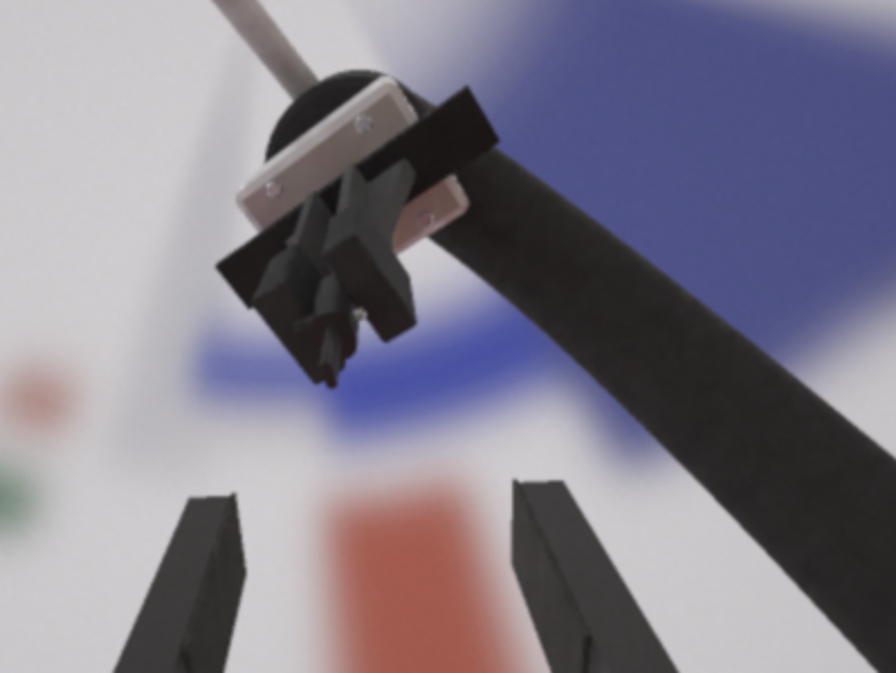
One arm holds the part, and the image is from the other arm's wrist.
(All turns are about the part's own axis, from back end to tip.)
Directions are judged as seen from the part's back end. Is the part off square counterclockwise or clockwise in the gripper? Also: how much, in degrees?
Counterclockwise, 18°
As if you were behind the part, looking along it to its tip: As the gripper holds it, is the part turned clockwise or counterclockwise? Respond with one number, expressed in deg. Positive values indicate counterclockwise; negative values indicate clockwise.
18
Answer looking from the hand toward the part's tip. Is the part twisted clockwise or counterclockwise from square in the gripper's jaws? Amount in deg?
Counterclockwise, 18°
